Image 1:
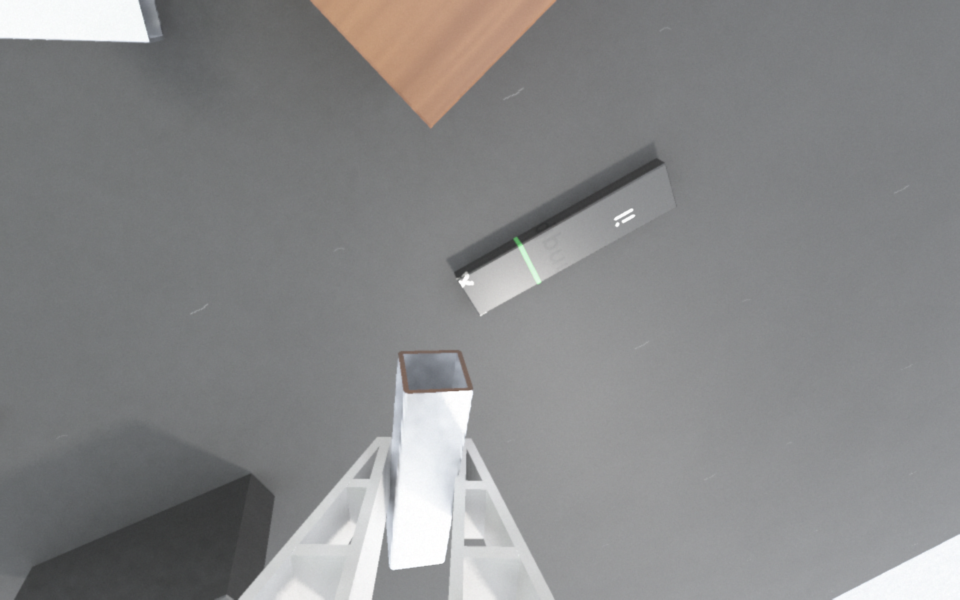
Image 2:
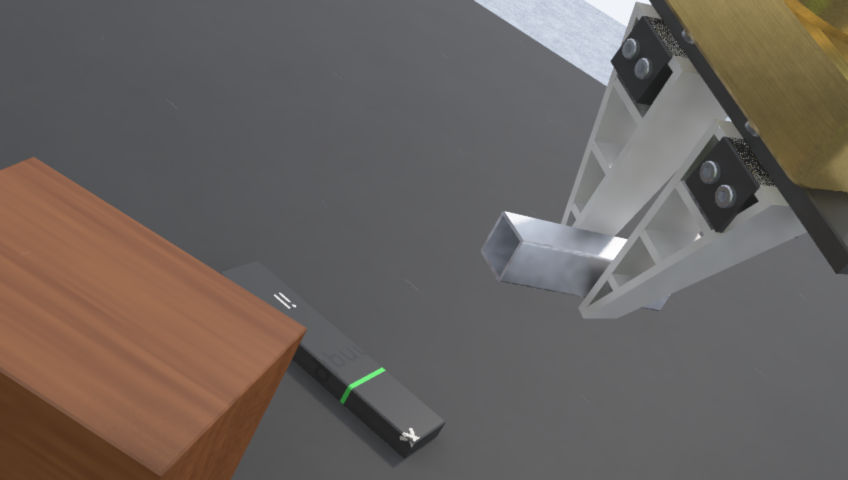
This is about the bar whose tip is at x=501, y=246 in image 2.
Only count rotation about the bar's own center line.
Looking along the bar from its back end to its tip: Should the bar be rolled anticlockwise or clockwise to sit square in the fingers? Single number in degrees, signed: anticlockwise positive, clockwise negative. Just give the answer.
12.6
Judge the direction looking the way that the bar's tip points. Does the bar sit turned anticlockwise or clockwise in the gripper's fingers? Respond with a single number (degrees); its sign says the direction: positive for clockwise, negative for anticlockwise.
12.6
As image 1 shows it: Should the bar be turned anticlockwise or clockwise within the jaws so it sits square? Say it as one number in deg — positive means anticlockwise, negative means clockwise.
-12.6
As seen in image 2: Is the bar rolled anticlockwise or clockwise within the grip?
anticlockwise
